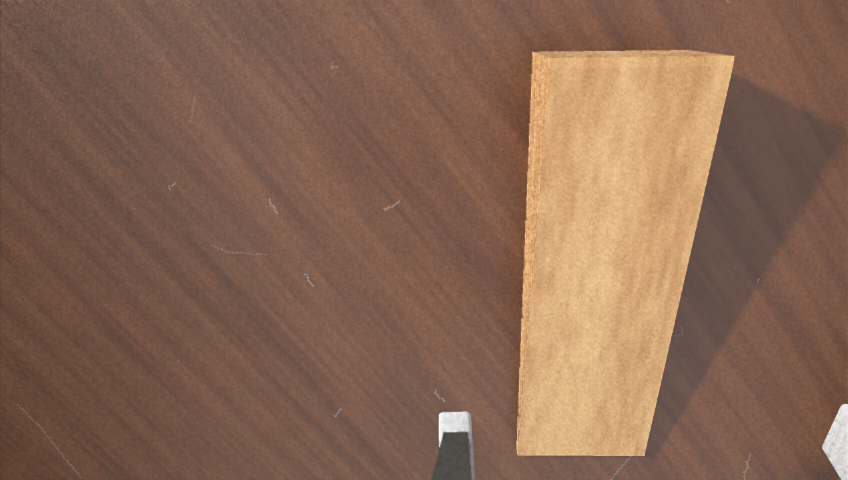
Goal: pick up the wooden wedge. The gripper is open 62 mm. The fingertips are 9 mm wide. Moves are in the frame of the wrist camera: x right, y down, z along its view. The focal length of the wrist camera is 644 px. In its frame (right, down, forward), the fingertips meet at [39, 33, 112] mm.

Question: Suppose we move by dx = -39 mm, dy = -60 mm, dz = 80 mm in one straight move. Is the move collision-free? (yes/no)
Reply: no

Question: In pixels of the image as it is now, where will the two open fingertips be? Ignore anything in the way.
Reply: [322, 153] and [529, 146]

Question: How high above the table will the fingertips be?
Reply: -28 mm
